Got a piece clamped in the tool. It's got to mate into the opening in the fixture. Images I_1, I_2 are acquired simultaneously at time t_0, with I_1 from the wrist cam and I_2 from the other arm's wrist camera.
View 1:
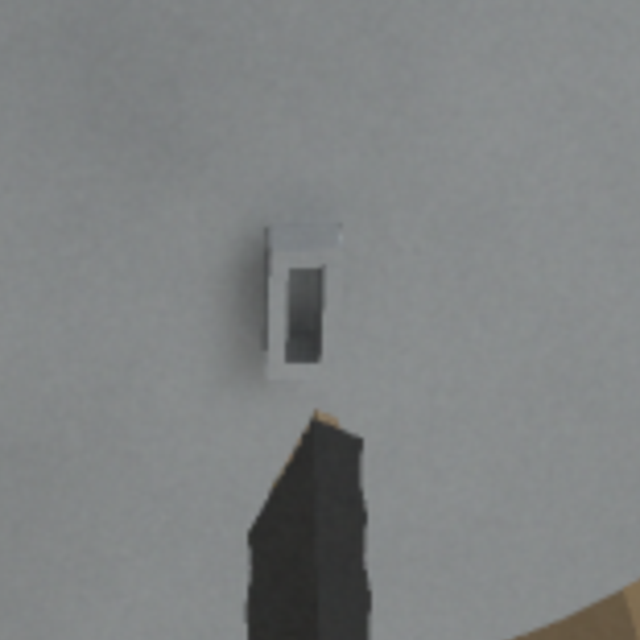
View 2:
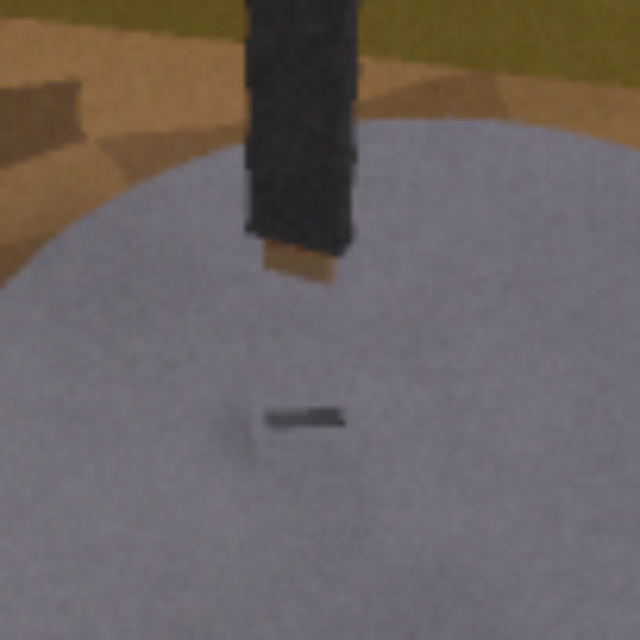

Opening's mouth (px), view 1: x=304, y=316
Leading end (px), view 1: x=303, y=453
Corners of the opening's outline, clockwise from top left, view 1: x=288, y=268, x=325, y=267, x=320, y=363, x=285, y=364
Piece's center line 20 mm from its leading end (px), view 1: x=305, y=595
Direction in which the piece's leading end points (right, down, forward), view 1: [0.06, -0.62, 0.78]
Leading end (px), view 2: x=299, y=272
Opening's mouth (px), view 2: x=304, y=418
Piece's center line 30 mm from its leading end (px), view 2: x=302, y=39
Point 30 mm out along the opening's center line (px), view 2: x=290, y=225
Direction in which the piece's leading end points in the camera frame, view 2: [-0.04, 0.70, 0.71]
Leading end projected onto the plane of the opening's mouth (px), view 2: x=308, y=408
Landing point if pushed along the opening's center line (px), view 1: x=284, y=311
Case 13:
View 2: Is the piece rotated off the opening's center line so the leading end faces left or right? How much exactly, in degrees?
Left, 4 deg
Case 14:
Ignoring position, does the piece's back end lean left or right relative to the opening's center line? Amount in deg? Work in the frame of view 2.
Right, 4 deg
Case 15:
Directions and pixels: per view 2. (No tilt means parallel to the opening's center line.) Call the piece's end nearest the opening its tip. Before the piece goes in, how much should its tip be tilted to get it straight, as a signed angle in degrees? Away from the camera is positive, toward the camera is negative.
+4°
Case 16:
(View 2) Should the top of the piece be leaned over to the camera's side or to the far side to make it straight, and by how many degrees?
To the camera's side, 4 degrees.
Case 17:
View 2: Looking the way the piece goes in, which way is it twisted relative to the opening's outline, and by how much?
Clockwise, 25°
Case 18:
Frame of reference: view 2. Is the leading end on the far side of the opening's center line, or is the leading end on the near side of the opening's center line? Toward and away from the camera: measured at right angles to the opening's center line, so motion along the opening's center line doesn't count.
Far side
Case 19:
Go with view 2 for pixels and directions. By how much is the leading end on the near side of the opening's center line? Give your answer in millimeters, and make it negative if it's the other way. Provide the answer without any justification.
-1.8
